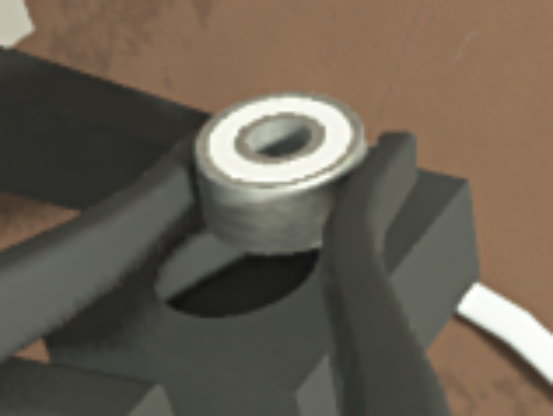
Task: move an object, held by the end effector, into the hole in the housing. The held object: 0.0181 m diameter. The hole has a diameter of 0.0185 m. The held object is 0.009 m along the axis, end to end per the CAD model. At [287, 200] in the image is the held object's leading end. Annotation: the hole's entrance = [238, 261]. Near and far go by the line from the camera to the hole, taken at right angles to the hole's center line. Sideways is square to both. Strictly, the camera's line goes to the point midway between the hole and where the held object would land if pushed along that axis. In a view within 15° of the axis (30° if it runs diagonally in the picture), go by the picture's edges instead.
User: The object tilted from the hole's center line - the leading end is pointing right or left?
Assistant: Left
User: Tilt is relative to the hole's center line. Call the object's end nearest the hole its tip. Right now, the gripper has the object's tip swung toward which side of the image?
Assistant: Left
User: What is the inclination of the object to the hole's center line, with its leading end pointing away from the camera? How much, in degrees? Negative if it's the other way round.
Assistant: 2.4
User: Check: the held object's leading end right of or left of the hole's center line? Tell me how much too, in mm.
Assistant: Right, 7 mm
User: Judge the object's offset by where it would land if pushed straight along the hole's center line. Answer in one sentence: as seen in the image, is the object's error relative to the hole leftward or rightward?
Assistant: Its error is rightward.
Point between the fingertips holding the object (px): [307, 152]
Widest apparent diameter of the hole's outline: 170 px
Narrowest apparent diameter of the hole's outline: 100 px
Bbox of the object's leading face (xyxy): [203, 151, 368, 254]
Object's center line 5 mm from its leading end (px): [283, 165]
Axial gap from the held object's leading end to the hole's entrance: 7 mm
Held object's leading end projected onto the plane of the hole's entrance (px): [297, 250]
